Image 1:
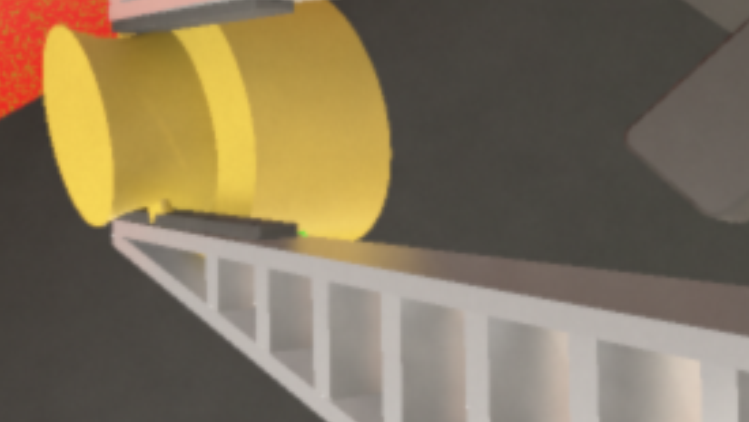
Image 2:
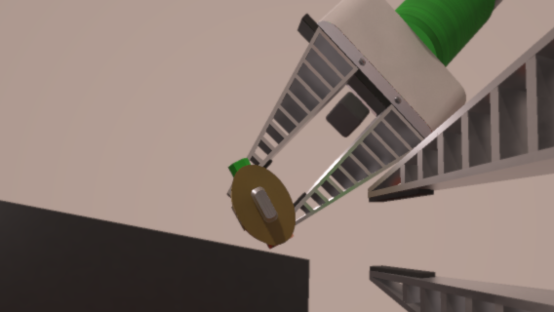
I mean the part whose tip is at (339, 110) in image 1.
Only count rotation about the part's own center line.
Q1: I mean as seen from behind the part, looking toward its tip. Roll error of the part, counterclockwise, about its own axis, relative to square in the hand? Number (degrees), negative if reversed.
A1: 19
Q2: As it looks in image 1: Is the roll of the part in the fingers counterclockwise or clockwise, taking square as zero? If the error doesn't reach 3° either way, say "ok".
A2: counterclockwise
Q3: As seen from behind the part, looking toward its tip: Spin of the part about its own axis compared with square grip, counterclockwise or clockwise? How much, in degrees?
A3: counterclockwise, 19°
